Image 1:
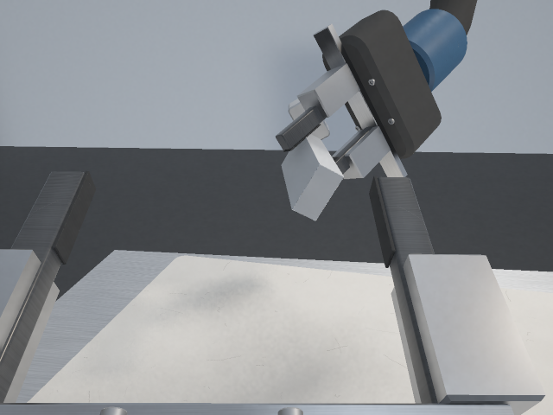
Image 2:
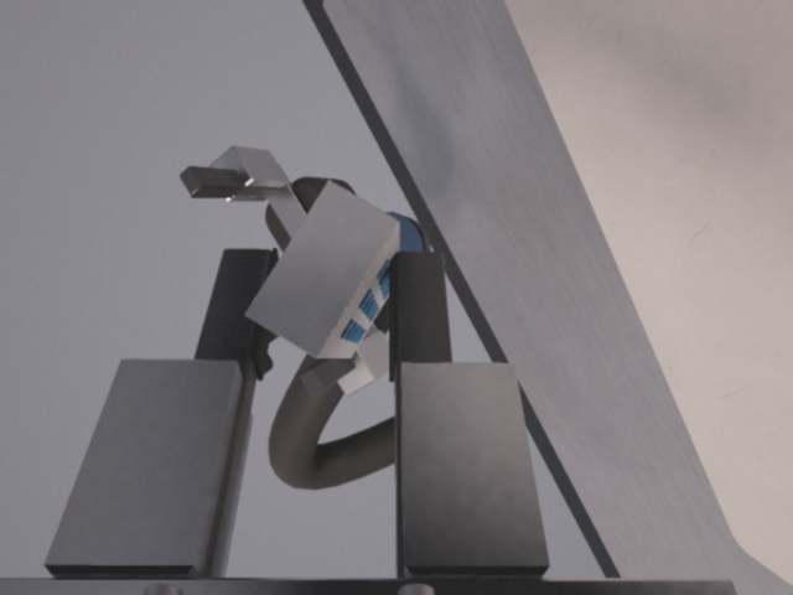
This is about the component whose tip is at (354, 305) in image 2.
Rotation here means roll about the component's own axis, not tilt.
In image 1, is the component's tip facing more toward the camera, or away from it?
Toward

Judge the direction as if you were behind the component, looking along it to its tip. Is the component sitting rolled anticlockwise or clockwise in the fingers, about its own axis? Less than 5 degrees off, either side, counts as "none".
Clockwise

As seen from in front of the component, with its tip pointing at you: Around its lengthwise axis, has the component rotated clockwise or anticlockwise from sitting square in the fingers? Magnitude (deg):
30 degrees anticlockwise

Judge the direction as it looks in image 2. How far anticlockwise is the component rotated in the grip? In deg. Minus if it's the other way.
-30

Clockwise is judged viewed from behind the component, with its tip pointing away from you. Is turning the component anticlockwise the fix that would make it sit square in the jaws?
Yes
